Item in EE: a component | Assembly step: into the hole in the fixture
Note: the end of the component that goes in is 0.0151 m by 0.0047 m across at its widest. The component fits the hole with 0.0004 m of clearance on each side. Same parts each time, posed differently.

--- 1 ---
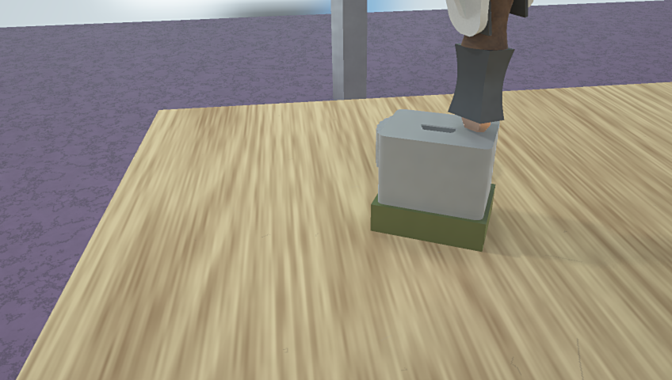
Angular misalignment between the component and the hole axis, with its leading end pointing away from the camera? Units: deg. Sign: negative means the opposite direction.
-6

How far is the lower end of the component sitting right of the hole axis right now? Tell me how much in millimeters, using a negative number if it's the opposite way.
15.3
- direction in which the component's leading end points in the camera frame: [-0.02, 0.92, 0.40]

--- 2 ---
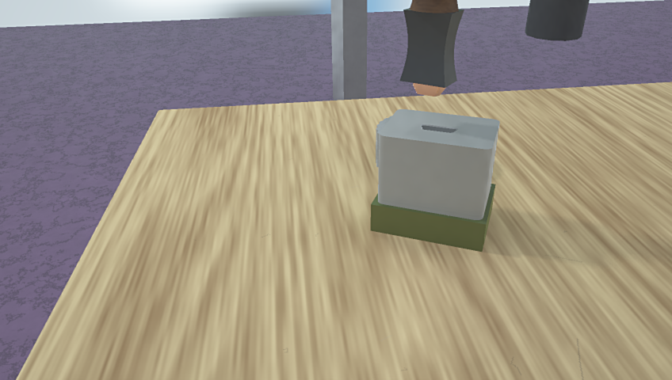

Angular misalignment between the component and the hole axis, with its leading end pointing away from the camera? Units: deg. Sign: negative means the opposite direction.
-3

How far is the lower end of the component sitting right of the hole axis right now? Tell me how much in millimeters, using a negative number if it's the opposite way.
-6.0
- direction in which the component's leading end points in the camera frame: [0.00, 0.89, 0.45]

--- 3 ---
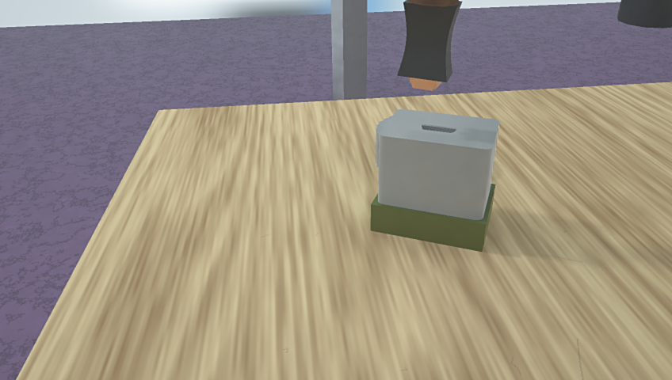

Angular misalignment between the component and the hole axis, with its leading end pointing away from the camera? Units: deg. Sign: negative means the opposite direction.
1

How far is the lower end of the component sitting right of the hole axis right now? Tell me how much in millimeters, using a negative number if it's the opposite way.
-7.7
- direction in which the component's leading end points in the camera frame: [-0.02, 0.86, 0.51]

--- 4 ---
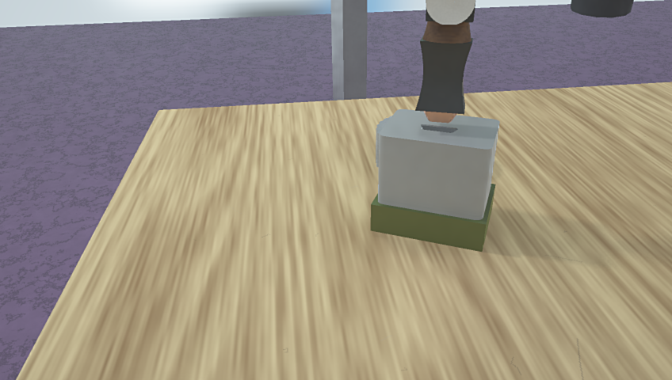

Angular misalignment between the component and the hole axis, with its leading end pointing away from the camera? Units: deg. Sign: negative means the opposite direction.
-4

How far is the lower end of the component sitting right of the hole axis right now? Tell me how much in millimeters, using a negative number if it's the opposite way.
0.2
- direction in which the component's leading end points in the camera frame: [0.00, 0.90, 0.43]

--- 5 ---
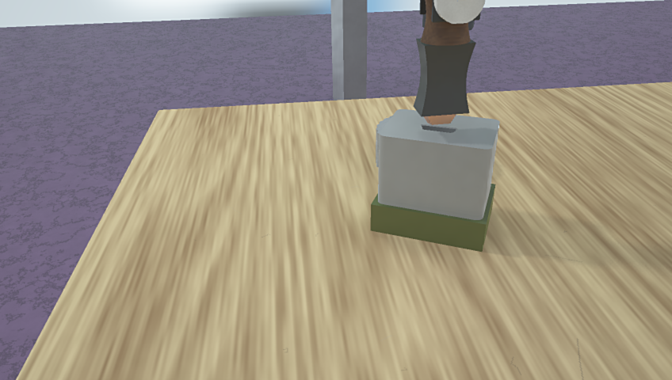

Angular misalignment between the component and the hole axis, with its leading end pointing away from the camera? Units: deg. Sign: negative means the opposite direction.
-1

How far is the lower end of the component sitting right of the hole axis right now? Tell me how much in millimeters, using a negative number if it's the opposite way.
0.5
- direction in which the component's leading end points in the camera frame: [0.03, 0.88, 0.47]

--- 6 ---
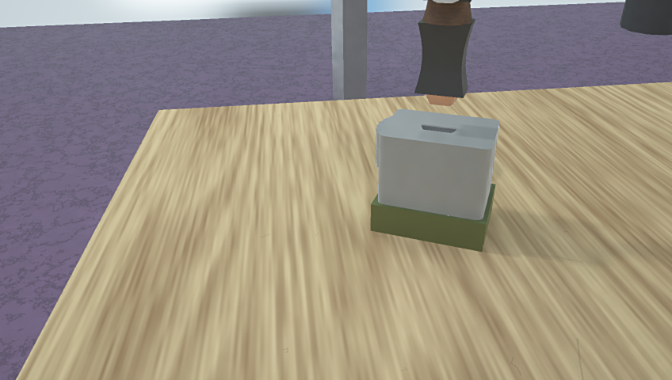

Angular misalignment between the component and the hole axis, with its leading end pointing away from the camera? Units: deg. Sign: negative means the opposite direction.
0

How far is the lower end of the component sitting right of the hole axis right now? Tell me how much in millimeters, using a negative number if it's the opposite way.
0.0
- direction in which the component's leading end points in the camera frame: [0.02, 0.87, 0.49]

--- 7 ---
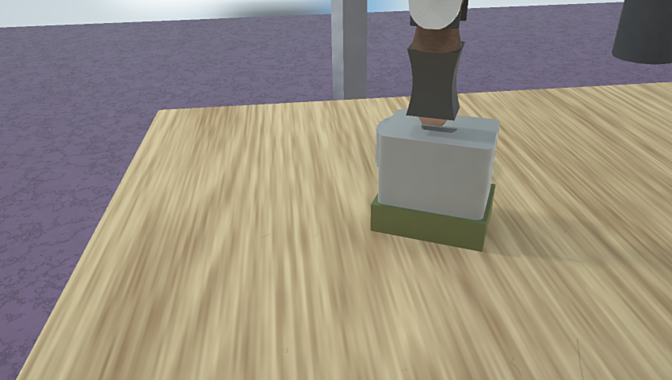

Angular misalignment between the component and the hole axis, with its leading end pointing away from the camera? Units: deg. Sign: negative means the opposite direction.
5

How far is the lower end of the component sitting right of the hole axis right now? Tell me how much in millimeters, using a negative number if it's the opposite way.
-2.8
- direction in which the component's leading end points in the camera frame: [0.06, 0.83, 0.56]

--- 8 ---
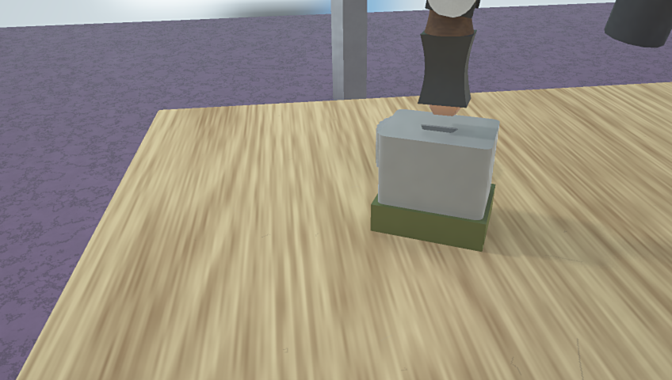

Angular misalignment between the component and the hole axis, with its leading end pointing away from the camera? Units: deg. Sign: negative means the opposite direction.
-1

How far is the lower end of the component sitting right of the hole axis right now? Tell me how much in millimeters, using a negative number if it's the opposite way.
1.8
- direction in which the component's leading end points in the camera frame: [0.03, 0.88, 0.47]
